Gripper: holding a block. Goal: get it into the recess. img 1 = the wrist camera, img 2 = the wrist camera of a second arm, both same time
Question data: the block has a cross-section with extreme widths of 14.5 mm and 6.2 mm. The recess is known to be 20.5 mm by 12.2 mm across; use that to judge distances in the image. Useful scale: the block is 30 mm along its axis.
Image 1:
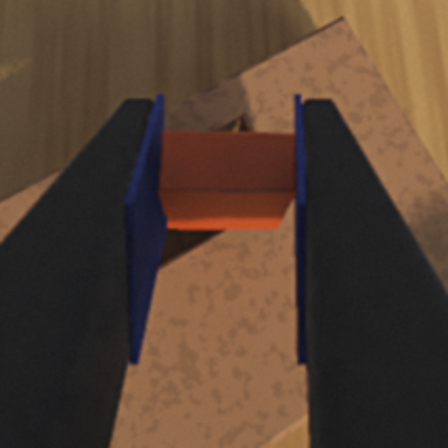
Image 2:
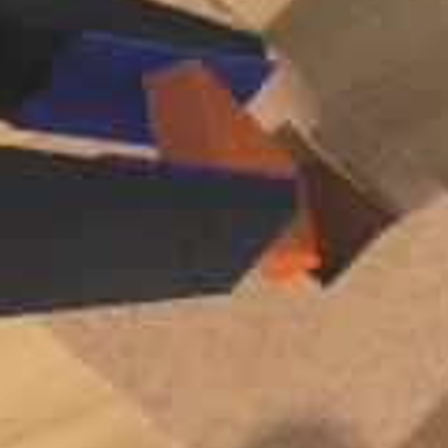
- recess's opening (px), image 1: [198, 188]
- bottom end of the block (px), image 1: [223, 204]
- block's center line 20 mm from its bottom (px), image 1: [226, 178]
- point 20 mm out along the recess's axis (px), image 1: [202, 156]
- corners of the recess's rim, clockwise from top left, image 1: [111, 186], [241, 114], [283, 191], [150, 270]
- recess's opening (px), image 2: [306, 199]
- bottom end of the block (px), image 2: [284, 223]
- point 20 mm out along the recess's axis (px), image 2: [246, 135]
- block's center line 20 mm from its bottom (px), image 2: [217, 156]
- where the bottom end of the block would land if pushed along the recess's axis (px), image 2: [292, 231]
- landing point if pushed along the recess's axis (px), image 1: [222, 208]
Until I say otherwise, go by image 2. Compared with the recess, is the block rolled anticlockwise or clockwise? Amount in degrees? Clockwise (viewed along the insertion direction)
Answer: 30 degrees clockwise
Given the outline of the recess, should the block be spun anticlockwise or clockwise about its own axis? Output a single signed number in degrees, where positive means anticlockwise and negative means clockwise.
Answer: 30
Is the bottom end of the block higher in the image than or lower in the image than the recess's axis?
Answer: lower
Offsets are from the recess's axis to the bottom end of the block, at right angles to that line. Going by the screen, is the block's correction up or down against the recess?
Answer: The correction is up on the screen.
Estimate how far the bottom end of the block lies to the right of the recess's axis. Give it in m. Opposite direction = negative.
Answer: -0.0010
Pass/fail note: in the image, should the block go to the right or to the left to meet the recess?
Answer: To the right
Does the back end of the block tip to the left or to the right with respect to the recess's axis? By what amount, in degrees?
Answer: 2 degrees left
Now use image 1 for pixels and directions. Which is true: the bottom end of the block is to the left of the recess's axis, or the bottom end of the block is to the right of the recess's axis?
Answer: right
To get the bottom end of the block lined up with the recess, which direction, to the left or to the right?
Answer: left
